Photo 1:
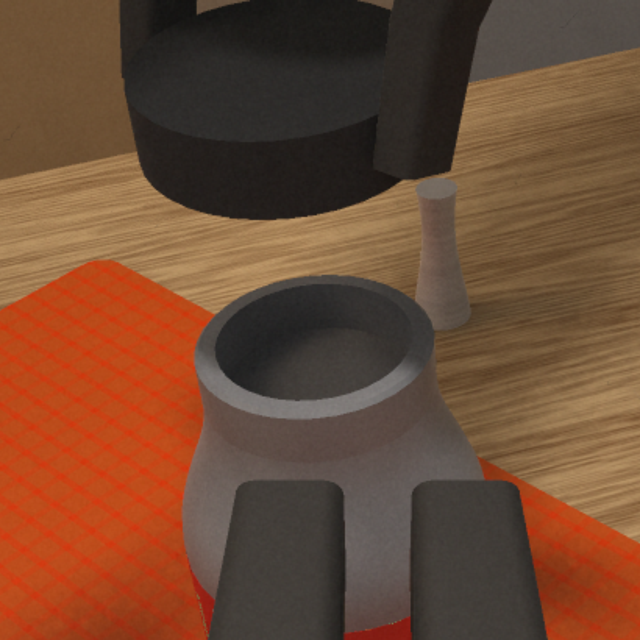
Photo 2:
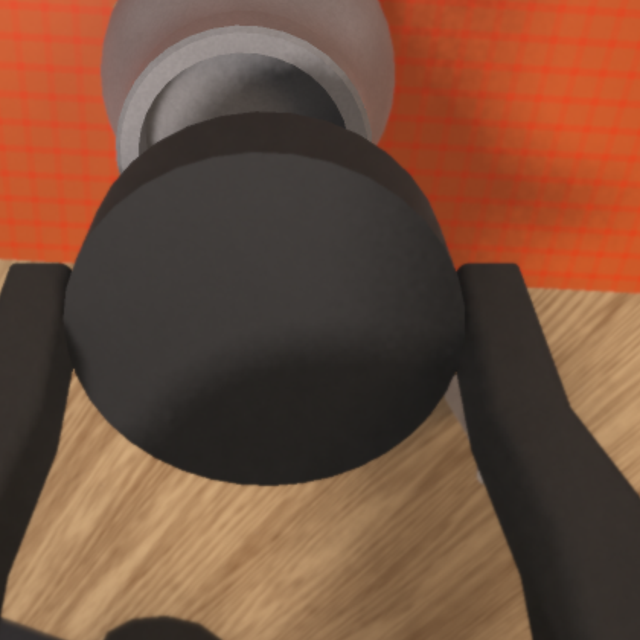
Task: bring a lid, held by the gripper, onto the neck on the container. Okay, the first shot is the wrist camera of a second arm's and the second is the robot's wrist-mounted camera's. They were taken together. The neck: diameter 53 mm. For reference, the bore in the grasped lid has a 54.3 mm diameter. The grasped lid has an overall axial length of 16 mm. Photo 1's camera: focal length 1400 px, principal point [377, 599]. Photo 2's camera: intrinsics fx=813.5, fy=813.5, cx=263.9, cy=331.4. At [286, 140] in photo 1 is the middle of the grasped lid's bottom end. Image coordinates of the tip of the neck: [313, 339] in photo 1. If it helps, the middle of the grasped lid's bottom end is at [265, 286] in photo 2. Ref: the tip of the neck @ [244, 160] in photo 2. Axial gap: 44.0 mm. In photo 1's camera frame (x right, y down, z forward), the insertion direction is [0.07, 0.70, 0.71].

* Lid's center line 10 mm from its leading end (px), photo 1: [280, 92]
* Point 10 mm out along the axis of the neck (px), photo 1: [308, 300]
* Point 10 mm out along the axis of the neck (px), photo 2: [243, 180]
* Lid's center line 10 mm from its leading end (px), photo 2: [264, 320]
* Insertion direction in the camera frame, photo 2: [0.00, -0.57, 0.82]
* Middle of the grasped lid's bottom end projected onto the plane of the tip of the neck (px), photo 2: [265, 176]
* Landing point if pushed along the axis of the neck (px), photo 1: [310, 325]

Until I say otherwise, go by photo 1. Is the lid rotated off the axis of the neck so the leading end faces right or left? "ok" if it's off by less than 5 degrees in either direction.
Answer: ok

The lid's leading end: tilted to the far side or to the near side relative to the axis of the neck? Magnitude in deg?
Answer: 1 degree to the far side

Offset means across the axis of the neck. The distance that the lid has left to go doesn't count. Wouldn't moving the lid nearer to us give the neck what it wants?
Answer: Yes

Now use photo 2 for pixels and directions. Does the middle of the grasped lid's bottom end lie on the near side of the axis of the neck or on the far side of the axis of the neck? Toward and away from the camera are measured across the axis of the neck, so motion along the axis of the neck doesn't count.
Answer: Far side

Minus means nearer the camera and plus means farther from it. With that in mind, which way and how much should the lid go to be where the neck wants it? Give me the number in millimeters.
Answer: -3.5 mm
